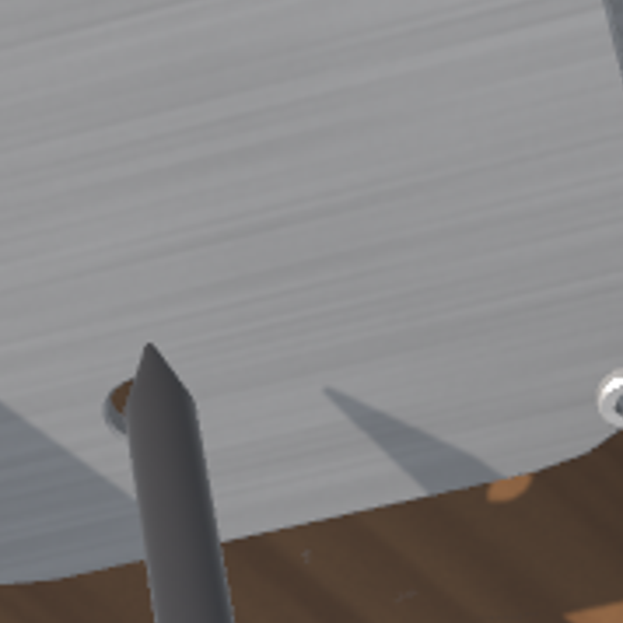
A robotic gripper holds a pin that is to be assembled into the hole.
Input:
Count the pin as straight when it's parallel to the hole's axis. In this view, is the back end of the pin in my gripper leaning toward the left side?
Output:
No
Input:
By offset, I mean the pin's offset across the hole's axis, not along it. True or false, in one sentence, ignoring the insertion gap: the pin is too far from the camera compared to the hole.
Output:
False, it is not too far from the camera.
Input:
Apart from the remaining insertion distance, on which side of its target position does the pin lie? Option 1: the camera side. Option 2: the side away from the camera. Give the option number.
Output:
1
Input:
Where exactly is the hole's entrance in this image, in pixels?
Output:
[147, 412]
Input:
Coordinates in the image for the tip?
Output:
[149, 347]
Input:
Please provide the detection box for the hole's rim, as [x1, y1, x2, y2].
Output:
[107, 380, 188, 444]
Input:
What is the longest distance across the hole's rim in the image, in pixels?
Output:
80
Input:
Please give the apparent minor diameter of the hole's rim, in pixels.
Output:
64
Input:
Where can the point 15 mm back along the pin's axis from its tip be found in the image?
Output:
[172, 484]
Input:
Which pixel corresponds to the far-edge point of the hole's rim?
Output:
[145, 444]
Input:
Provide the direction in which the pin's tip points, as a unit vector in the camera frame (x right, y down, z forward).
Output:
[-0.12, -0.64, 0.76]
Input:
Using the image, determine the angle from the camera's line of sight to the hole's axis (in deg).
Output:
37
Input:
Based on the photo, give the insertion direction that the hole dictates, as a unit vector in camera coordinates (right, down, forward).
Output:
[0.02, -0.63, 0.77]
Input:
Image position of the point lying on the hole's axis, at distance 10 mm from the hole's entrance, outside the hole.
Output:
[142, 496]
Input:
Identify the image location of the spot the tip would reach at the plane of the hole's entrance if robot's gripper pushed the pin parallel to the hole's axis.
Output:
[155, 260]
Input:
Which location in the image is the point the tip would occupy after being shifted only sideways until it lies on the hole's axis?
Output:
[142, 501]
